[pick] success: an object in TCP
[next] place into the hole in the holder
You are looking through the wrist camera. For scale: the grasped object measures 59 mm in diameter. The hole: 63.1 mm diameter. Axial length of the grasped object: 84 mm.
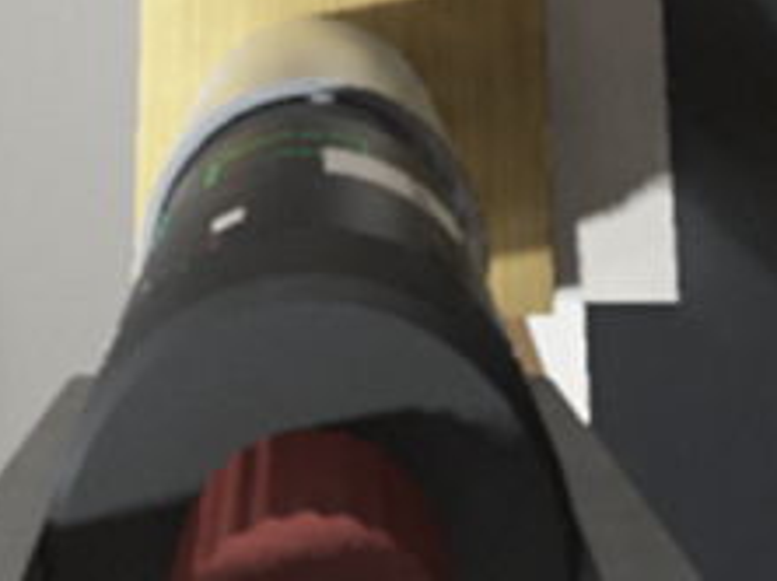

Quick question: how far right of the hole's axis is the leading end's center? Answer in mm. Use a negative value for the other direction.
0
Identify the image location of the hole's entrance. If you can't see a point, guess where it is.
(312, 263)
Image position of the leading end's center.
(311, 259)
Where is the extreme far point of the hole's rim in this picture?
(313, 443)
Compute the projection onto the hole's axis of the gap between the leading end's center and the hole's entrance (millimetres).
2
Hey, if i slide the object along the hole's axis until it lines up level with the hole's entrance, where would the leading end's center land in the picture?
(311, 254)
